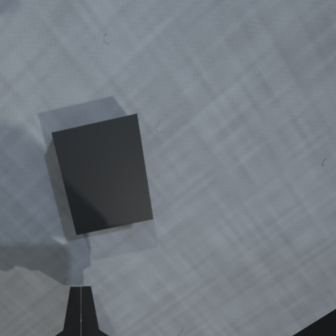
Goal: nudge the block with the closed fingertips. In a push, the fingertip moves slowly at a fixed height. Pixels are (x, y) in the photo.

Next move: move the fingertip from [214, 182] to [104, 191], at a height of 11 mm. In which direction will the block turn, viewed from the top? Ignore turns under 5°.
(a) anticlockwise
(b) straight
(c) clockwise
c
